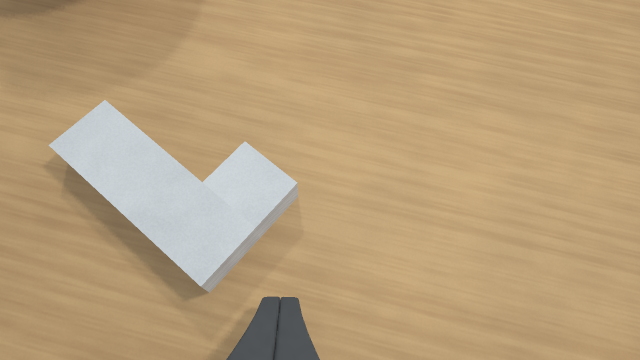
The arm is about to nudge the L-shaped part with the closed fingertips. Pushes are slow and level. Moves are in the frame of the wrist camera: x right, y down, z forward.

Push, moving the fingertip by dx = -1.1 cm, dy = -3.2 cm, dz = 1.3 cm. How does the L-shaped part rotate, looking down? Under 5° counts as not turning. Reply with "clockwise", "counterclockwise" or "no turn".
counterclockwise

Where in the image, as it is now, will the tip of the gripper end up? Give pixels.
(256, 210)

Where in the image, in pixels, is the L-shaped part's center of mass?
(176, 191)

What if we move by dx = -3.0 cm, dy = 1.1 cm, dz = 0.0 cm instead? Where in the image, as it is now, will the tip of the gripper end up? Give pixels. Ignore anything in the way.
(199, 331)
